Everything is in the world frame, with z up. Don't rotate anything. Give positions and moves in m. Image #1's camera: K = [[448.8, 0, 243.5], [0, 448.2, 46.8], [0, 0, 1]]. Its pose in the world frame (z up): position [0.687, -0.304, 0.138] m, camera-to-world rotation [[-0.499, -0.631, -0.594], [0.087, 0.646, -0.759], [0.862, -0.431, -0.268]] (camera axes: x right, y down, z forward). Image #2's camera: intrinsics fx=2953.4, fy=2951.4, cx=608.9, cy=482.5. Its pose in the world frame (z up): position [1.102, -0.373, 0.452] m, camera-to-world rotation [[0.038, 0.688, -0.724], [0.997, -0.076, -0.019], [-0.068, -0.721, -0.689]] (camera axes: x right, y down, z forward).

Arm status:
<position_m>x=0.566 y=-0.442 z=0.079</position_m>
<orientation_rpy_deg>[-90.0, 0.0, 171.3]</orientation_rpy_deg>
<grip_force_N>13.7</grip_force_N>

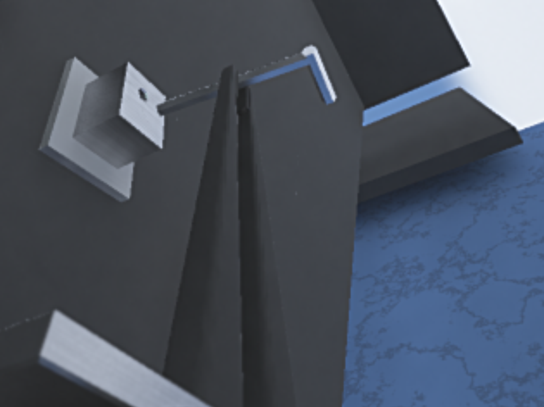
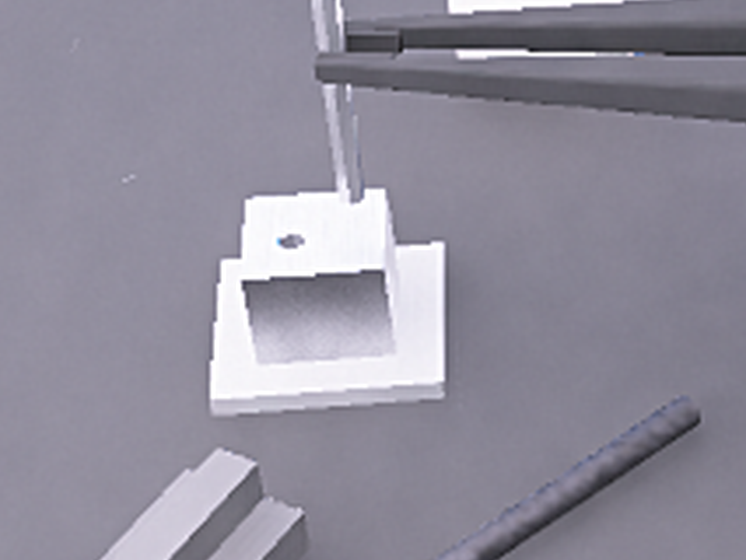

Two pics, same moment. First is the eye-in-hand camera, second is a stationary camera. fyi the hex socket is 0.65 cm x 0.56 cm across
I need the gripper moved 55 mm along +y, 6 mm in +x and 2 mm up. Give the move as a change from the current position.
x=0.006 y=0.055 z=0.002
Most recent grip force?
13.7 N
